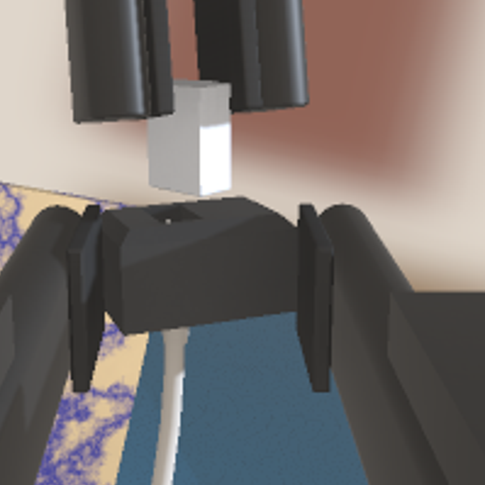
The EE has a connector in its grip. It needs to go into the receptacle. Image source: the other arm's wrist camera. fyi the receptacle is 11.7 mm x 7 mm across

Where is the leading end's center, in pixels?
(189, 188)
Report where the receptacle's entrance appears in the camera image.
(171, 213)
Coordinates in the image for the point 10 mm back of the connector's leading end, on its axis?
(188, 125)
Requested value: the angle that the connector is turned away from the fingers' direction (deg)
10.0°
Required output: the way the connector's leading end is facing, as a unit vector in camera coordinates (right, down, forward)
[0.02, 0.98, 0.19]
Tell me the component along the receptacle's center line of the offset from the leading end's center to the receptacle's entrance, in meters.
0.0051 m
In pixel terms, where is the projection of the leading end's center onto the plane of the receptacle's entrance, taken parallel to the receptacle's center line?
(190, 220)
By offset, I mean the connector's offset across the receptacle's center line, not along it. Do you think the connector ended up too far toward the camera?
Yes
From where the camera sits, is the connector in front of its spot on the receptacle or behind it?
in front
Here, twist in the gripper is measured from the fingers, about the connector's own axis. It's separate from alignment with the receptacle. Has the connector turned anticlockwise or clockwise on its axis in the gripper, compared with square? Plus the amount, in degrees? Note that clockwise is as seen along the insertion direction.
Anticlockwise, 27.8°
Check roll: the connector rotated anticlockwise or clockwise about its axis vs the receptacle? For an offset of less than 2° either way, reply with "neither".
Anticlockwise
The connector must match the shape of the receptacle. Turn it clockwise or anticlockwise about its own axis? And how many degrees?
Clockwise, 26.7°
